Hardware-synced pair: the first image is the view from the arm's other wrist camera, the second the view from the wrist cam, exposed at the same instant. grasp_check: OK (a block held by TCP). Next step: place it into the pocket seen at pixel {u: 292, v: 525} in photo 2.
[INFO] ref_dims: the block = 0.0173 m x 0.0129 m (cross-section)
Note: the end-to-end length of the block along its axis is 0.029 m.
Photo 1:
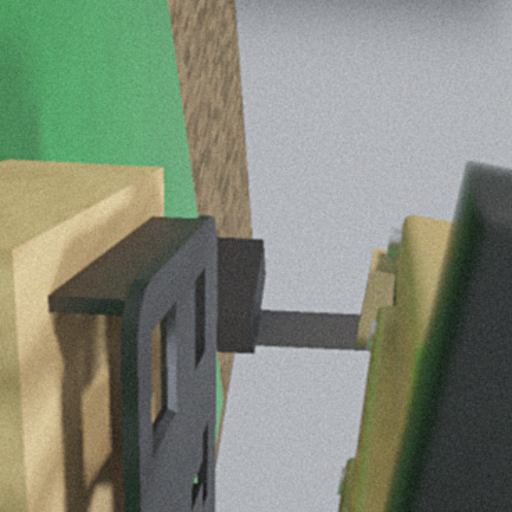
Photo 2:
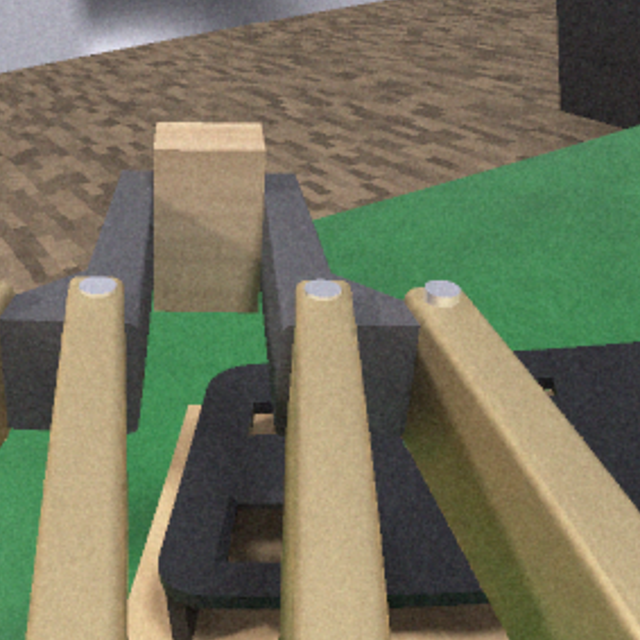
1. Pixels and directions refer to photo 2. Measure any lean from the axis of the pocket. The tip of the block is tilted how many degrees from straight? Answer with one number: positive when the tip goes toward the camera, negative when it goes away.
-4°

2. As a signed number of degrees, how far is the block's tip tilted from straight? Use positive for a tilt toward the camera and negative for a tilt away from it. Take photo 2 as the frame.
-4°

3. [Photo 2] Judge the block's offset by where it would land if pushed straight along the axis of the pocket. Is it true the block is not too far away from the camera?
No

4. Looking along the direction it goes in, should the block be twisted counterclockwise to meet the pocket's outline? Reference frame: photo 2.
No.

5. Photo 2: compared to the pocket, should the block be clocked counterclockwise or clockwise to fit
clockwise

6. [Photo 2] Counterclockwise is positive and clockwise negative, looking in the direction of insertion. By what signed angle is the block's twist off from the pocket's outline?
+8°

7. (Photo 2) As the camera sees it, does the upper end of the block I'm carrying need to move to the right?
No

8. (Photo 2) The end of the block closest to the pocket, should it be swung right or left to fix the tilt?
It should be swung right.

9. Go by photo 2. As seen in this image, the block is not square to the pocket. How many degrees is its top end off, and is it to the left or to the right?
7 degrees, to the right

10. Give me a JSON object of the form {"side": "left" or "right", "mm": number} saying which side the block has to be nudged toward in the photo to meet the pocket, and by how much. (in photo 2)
{"side": "right", "mm": 11.0}

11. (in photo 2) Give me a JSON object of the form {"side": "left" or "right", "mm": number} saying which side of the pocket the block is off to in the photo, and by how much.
{"side": "left", "mm": 11.0}

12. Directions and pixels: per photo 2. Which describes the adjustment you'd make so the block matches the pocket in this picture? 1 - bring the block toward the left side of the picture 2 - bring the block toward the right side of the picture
2
